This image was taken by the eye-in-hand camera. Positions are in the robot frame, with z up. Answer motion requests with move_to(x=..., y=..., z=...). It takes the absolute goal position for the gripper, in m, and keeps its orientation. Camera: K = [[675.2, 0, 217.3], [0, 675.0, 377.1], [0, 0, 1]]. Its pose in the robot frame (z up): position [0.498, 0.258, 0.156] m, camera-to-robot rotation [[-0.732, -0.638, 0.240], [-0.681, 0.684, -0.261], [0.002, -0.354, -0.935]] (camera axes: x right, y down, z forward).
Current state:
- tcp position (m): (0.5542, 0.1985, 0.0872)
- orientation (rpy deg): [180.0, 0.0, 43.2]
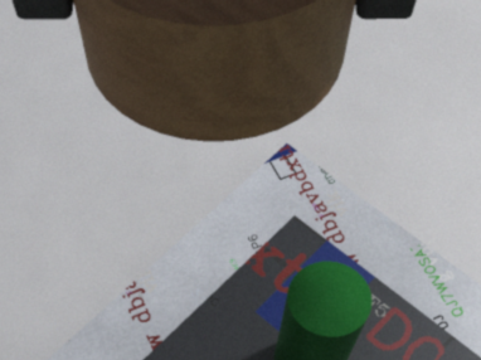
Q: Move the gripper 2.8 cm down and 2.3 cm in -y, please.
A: move_to(x=0.5542, y=0.1755, z=0.0592)

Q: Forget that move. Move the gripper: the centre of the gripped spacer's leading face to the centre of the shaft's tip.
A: move_to(x=0.5214, y=0.2031, z=0.0544)

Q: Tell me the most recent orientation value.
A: [180.0, 0.0, 43.2]
